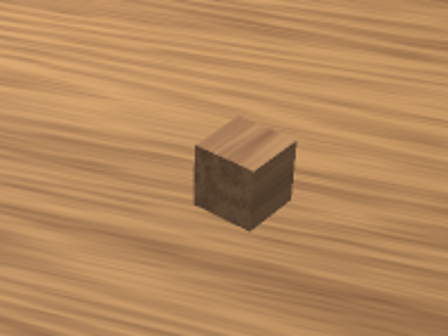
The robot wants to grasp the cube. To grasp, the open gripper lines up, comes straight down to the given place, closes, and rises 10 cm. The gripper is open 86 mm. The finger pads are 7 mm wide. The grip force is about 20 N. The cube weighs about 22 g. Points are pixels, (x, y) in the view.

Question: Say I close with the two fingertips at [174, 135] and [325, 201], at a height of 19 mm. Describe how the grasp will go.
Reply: It's held firmly, and lifts cleanly.
